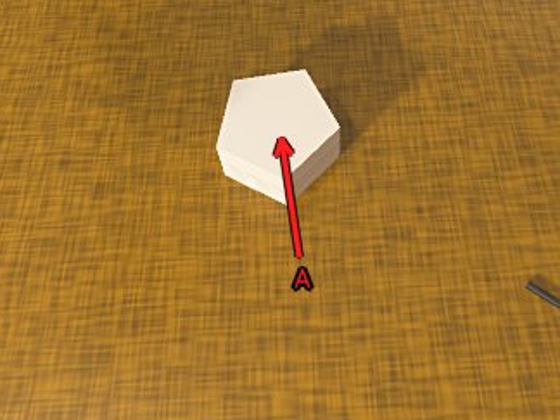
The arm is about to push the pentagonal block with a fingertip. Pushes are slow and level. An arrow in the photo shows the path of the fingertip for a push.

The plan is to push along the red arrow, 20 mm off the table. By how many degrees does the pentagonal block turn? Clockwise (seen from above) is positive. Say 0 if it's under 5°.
0
